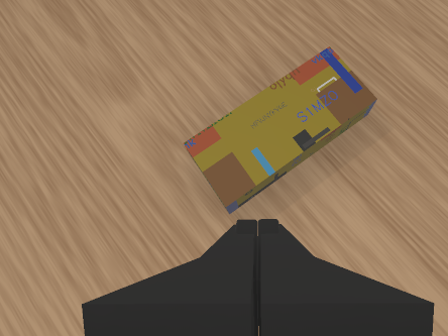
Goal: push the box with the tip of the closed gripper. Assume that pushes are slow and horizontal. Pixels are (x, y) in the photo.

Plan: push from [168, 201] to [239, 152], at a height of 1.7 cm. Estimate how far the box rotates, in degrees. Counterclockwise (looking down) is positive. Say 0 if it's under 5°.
0
